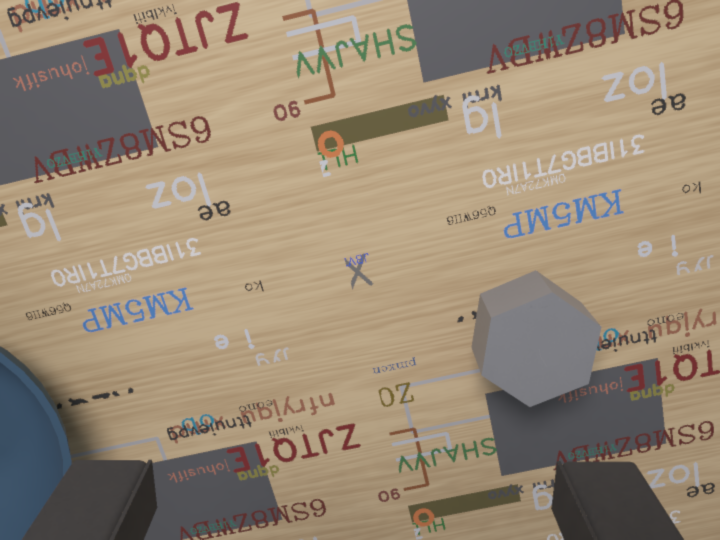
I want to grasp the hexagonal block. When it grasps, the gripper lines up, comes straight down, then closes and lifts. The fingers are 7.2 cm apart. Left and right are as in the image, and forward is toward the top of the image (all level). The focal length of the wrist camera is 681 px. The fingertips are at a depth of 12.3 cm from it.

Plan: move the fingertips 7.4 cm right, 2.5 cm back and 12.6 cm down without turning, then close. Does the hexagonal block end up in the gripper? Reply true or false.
true
